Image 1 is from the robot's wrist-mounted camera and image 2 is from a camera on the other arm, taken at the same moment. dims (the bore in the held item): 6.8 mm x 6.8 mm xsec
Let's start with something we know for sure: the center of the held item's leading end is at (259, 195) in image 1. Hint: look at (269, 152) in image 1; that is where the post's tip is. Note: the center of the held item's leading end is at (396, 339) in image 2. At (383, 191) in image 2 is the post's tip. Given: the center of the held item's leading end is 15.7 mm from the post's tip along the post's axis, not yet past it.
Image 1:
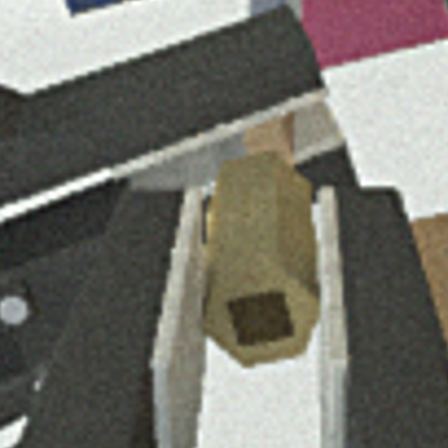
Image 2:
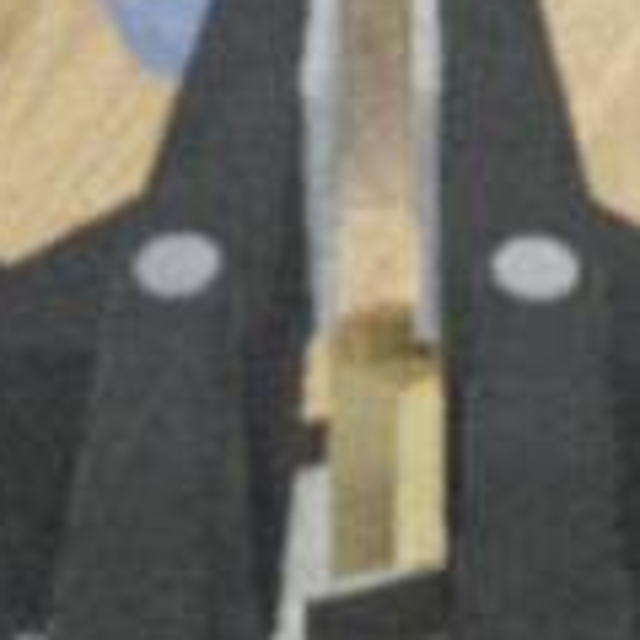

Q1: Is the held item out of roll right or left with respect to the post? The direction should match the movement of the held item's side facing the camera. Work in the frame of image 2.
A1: right

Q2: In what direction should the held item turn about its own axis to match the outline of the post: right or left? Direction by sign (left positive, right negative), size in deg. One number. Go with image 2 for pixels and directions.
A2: 4

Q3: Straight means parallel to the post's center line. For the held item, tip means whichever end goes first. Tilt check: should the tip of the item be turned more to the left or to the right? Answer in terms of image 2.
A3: left

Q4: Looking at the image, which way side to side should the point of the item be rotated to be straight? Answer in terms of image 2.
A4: Left

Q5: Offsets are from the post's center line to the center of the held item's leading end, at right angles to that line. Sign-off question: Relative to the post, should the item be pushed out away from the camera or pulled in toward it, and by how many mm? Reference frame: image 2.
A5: Out away from the camera, 1.0 mm

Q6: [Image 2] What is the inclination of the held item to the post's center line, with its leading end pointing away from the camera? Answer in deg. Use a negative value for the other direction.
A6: -1
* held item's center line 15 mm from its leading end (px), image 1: (260, 251)
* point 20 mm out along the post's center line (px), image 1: (268, 214)
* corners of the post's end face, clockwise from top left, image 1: (243, 140), (283, 128), (296, 165), (256, 176)
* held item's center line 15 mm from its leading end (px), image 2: (392, 465)
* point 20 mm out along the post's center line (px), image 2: (386, 370)
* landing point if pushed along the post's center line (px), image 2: (394, 196)
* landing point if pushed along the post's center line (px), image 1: (261, 148)

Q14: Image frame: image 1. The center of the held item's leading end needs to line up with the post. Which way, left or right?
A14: right

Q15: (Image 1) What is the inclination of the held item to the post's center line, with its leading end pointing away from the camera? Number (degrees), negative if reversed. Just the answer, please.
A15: -2
